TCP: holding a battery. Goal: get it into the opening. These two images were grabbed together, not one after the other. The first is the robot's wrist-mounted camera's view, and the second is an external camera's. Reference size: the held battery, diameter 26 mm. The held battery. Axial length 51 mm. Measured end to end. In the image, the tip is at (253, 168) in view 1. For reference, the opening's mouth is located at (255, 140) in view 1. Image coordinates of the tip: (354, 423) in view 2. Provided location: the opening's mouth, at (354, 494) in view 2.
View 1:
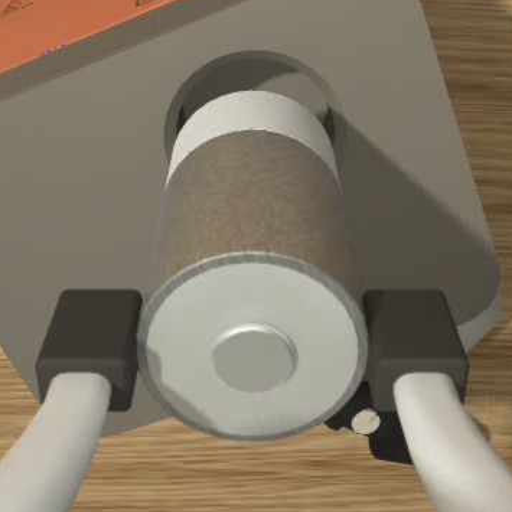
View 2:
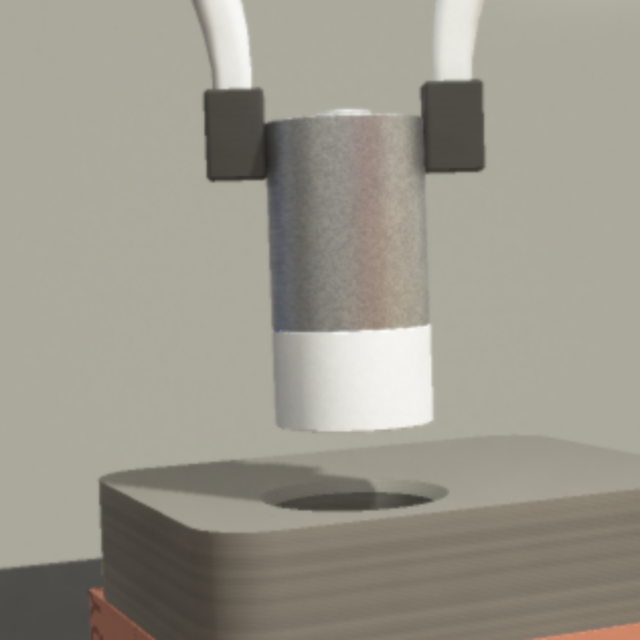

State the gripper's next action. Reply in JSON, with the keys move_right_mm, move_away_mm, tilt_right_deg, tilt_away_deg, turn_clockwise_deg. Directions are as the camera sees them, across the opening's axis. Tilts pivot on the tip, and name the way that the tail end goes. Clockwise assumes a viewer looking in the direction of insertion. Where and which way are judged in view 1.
{"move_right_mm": 0.4, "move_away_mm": 0.2, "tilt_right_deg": 0, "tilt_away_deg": 0, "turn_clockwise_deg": 0}
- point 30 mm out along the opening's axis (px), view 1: (256, 223)
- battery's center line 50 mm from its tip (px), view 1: (252, 355)
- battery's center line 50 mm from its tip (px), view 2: (343, 119)
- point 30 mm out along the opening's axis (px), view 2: (347, 313)
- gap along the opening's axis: 11.8 mm
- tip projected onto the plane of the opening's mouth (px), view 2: (356, 494)
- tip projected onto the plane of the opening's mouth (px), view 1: (253, 139)
